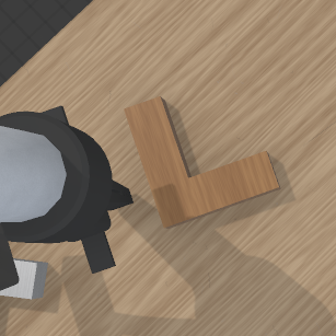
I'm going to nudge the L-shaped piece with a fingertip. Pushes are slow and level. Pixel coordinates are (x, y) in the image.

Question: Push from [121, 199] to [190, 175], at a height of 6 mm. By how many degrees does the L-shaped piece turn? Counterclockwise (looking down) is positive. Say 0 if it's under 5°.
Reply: 0
